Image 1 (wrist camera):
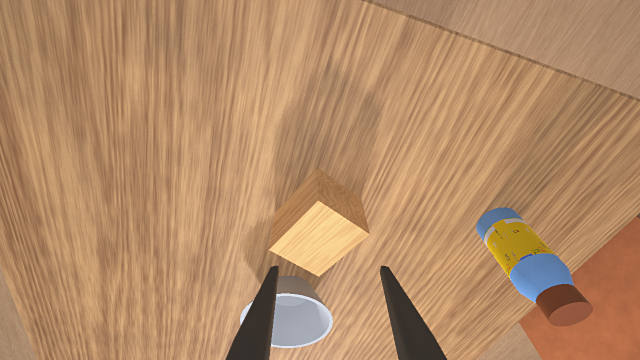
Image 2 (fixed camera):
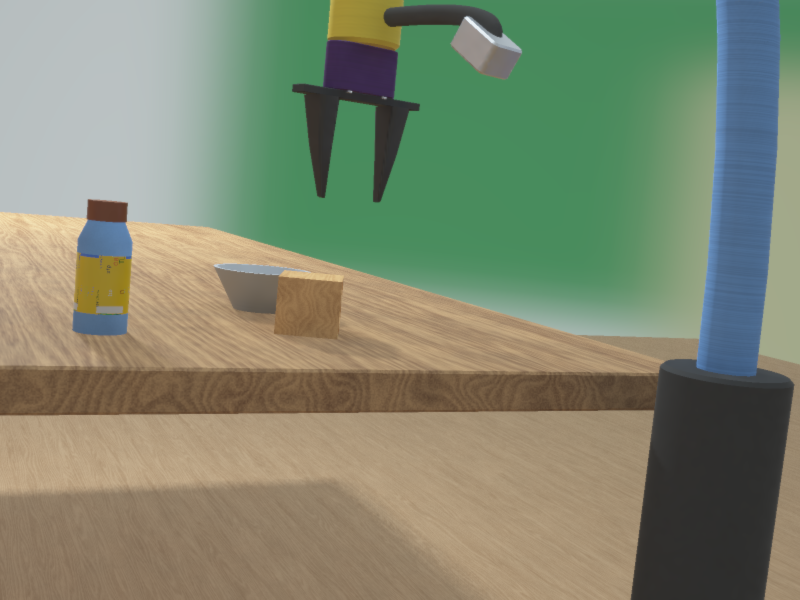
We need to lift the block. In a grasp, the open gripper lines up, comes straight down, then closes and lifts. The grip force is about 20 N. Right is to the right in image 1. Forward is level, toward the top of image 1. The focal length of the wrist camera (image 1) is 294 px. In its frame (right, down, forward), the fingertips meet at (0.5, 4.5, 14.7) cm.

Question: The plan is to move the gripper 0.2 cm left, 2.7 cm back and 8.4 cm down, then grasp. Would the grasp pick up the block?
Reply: No.
